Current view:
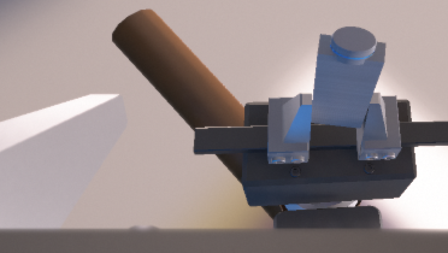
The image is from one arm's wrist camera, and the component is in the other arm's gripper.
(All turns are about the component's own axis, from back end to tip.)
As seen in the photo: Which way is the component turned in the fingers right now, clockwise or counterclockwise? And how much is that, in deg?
Clockwise, 8°

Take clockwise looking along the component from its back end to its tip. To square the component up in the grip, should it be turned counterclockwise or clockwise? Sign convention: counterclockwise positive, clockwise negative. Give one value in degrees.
-8

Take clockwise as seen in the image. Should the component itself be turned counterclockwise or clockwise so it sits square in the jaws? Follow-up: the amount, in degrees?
Counterclockwise, 8°
